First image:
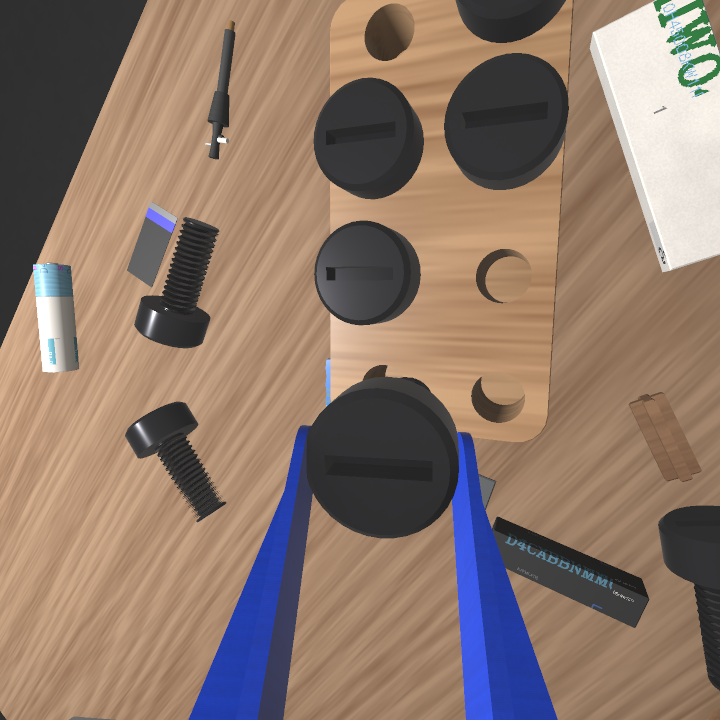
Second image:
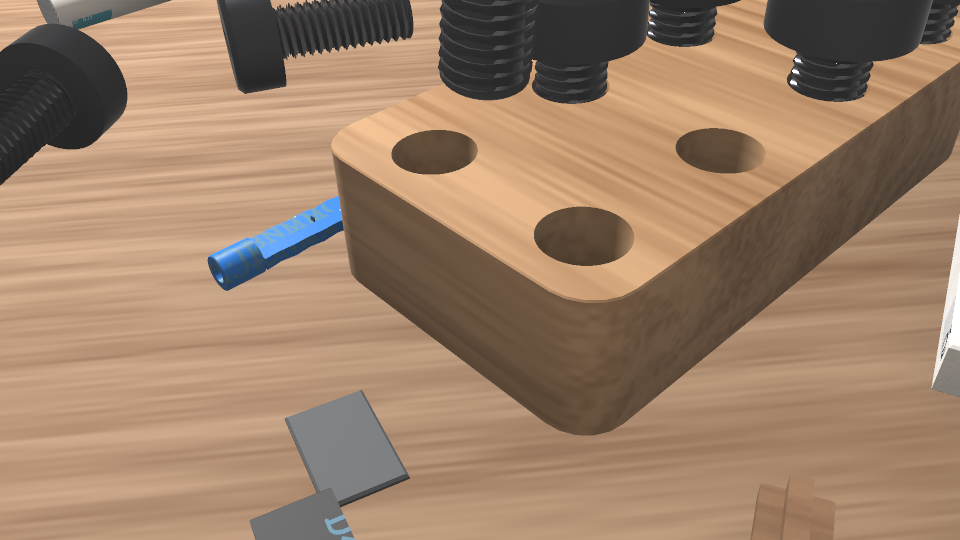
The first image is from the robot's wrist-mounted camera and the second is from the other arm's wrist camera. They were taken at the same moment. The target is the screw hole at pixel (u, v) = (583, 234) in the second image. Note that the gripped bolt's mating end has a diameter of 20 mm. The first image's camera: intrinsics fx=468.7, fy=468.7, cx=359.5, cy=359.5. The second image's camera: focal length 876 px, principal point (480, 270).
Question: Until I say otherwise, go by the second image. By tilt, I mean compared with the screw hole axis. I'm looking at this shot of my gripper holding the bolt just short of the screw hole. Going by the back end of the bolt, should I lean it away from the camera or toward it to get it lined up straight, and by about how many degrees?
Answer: Away from the camera, 7°

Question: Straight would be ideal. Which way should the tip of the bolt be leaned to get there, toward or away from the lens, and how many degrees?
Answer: Toward the lens, 7°

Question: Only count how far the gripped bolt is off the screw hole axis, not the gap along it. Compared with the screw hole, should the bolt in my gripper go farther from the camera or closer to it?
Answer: It should go closer to the camera.

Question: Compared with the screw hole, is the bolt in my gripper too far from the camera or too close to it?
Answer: It's too far from the camera.

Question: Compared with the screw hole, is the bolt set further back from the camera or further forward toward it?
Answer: Further back

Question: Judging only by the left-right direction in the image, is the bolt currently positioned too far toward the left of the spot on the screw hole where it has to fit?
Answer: Yes

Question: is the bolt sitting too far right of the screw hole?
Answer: no

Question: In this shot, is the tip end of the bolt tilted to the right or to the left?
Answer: It's tilted to the left.

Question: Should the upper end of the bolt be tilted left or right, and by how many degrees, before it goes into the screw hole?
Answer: Left, 5 degrees

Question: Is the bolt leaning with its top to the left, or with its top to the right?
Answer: Top to the right
